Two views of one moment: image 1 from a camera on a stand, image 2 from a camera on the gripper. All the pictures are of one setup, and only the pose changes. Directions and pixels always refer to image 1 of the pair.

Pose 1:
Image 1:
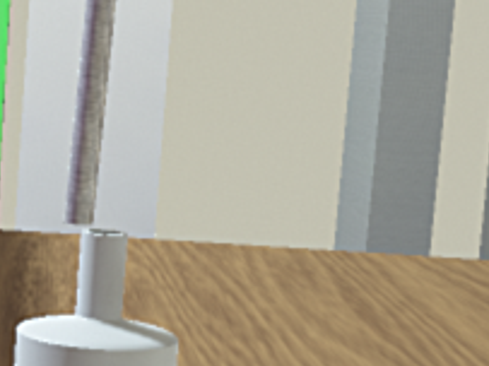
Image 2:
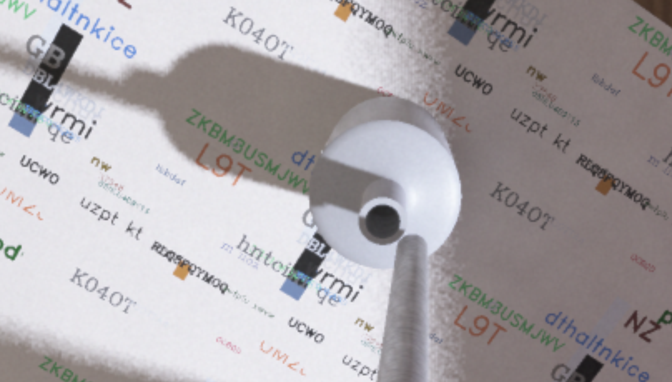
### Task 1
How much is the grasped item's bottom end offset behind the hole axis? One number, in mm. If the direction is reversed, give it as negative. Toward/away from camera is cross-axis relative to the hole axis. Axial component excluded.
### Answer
10
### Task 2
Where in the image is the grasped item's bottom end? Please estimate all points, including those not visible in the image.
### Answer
(78, 222)

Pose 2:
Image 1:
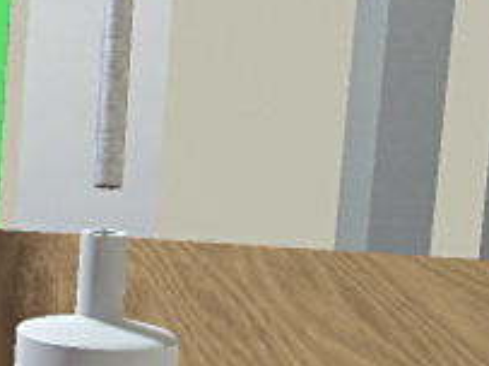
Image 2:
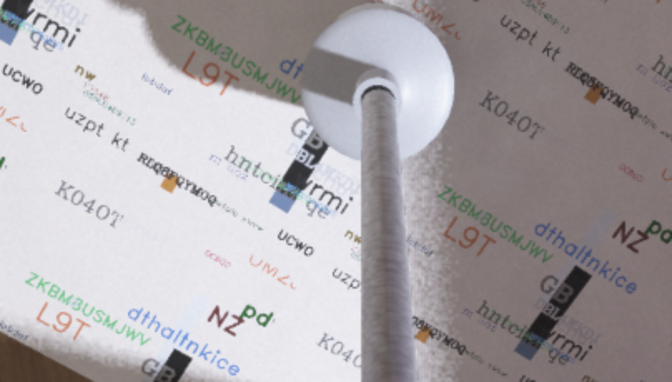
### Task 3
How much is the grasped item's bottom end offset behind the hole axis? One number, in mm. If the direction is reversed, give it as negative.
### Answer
-2
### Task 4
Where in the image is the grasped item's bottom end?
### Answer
(107, 186)

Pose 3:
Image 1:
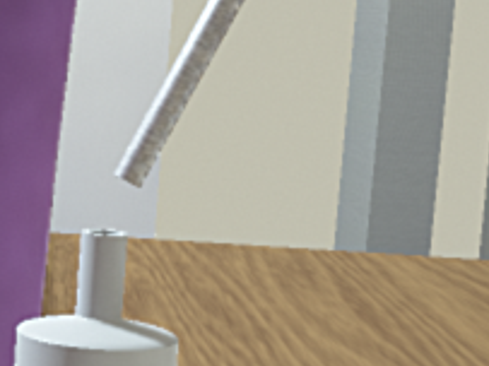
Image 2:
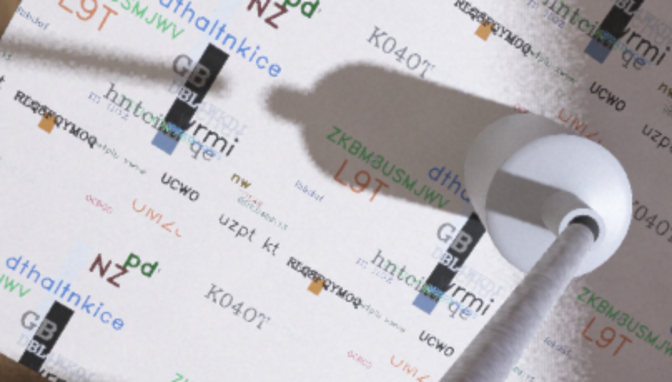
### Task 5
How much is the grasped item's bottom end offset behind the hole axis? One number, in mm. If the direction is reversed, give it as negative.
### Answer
-2
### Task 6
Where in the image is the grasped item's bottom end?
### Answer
(127, 180)

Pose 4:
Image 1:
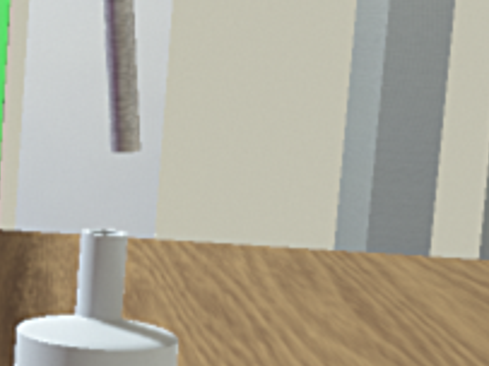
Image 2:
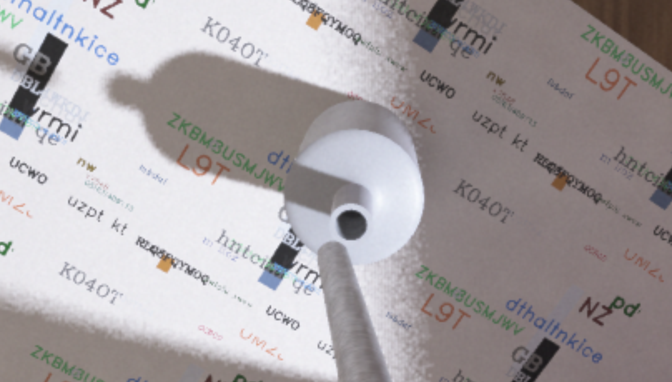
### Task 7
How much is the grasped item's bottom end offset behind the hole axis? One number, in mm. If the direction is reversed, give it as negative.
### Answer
2
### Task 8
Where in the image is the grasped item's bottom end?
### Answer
(125, 150)

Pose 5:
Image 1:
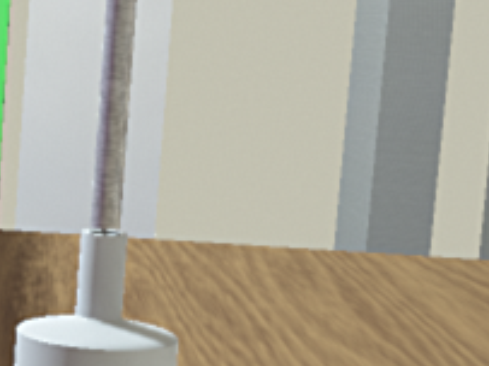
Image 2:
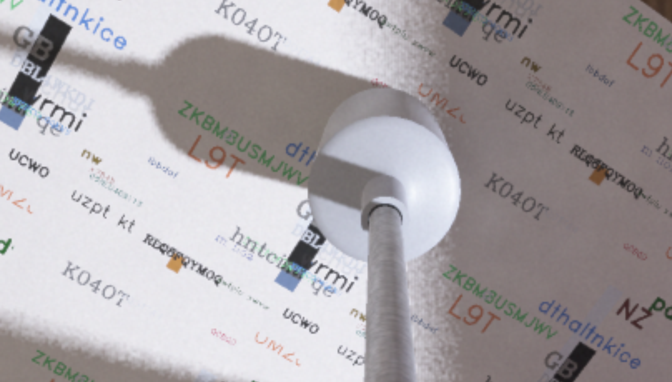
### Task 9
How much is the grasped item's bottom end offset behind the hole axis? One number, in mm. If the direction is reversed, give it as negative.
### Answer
0
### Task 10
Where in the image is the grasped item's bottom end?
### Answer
(105, 227)

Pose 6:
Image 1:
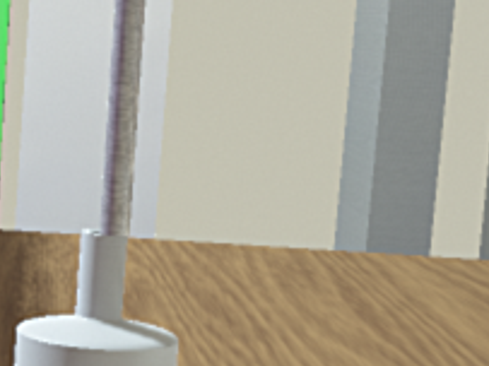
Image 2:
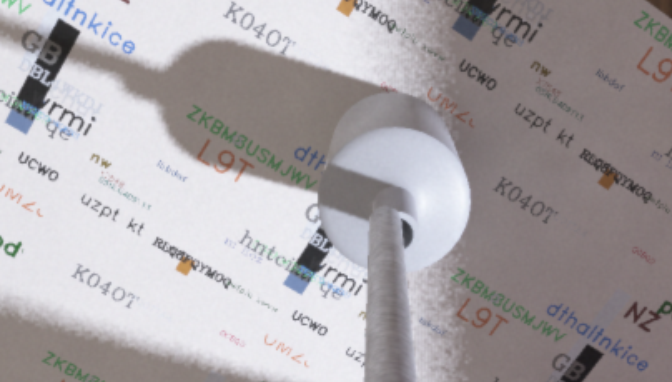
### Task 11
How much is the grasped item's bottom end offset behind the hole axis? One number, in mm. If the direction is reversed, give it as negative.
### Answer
-5
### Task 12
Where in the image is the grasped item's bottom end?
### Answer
(114, 233)
